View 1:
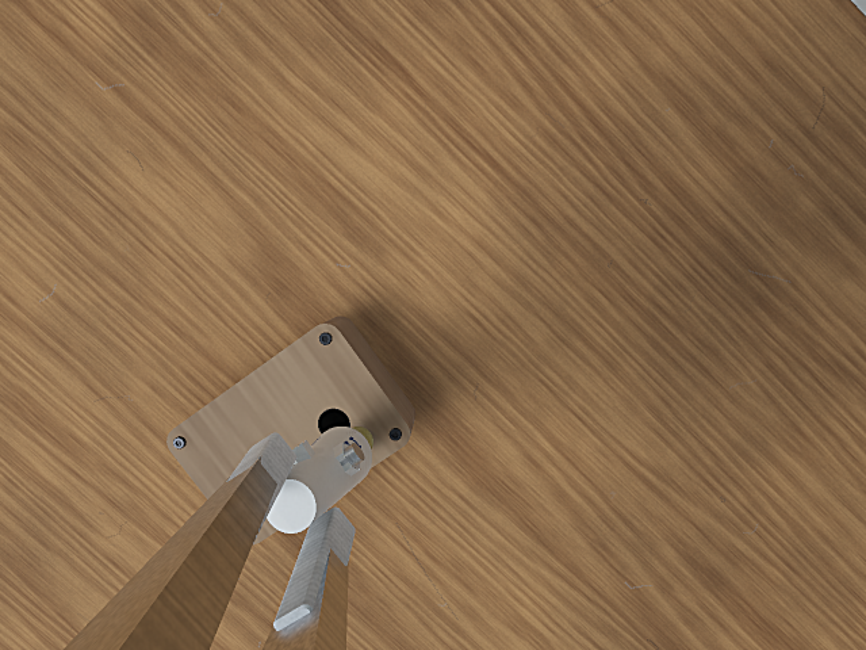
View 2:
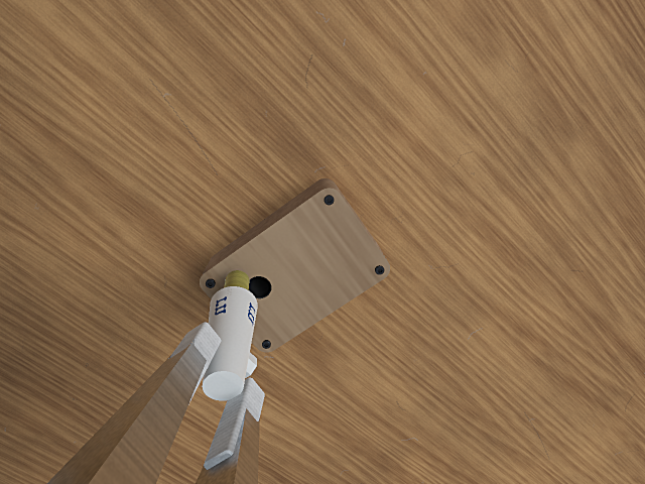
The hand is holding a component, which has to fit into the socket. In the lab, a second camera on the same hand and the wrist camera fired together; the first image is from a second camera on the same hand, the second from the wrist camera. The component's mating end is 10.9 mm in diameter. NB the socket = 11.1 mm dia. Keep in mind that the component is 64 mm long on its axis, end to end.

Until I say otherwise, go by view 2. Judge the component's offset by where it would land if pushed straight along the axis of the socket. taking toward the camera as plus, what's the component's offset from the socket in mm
+2.4 mm
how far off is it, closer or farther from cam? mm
closer, 2.4 mm
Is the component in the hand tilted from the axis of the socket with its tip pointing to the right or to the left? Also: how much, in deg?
left, 5°
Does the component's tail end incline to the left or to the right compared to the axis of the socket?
right
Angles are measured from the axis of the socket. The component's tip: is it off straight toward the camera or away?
Toward, by 5°.
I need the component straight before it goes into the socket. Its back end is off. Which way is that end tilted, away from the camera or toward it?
Away from the camera.
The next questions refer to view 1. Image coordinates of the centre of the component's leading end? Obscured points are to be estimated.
(358, 441)
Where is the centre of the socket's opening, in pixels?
(334, 424)
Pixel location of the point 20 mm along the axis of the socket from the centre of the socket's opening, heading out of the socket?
(319, 444)
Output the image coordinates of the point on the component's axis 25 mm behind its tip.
(338, 460)
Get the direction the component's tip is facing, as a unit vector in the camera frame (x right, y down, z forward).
[0.11, -0.02, 0.99]
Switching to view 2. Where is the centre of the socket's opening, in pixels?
(259, 287)
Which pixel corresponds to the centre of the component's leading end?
(237, 279)
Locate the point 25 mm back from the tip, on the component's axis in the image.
(233, 312)
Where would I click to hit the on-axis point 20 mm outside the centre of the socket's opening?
(254, 308)
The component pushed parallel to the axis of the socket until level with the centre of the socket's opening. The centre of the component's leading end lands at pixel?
(238, 277)
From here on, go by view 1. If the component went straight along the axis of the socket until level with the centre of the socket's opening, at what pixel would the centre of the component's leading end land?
(360, 439)
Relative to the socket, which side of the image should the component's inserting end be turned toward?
Left
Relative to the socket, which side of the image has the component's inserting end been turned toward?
Right
